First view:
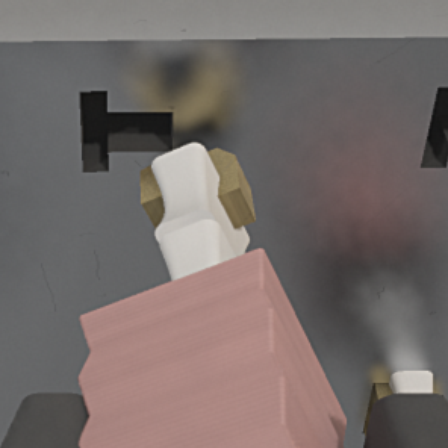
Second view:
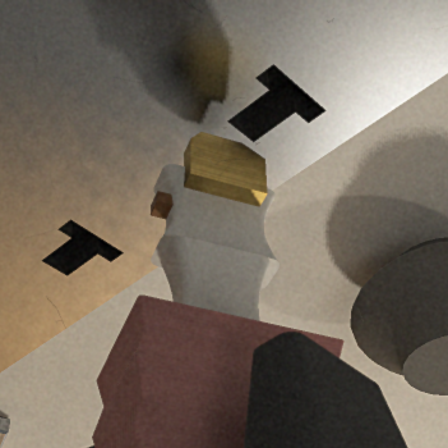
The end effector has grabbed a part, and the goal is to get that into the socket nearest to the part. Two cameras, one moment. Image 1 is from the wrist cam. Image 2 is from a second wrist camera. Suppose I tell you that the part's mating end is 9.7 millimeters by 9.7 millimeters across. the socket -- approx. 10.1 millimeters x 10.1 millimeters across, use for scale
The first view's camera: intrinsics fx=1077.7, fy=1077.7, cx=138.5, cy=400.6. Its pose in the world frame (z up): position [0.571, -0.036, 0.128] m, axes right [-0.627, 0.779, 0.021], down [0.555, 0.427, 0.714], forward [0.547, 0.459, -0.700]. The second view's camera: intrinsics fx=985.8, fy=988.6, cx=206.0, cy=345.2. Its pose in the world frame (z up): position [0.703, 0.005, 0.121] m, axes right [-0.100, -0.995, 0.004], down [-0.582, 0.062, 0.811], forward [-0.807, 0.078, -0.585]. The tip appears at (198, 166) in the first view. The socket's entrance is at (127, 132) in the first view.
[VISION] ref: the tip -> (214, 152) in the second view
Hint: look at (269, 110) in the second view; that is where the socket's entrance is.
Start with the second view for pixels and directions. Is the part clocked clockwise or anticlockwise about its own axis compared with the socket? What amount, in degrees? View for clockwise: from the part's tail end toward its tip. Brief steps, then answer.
Across its tip, its midline runs from (193, 147) to (234, 158)
Matched to the socket, that would run from (198, 141) to (229, 164)
So it's rolled about 25° anticlockwise
Final answer: anticlockwise, 25 deg
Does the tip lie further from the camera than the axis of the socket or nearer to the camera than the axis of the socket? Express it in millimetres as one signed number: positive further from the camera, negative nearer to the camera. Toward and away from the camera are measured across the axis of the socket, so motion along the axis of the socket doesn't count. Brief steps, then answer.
The second view: tip at (214, 152), socket at (269, 110)
The first view: tip at (198, 166), socket at (127, 132)
Let g be the gap along the axis, d the offset away from the second view's camera, and s the offset to the right in the second view
s ≈ -7.2 mm
In the second view it looks 4.6 mm out along the axis: 0.66 g + 0.75 d + 0.03 s = 4.6
In the first view it looks 3.8 mm out along the axis: 0.52 g - 0.63 d - 0.57 s = 3.8
Solving: g = 3.5 mm, d = 3.4 mm
Final answer: +3.4
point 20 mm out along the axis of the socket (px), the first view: (129, 244)
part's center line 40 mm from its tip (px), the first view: (226, 438)
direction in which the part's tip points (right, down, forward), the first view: [-0.02, -0.71, 0.70]
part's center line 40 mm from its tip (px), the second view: (217, 424)
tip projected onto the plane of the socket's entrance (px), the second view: (213, 133)
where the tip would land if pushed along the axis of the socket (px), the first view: (196, 149)
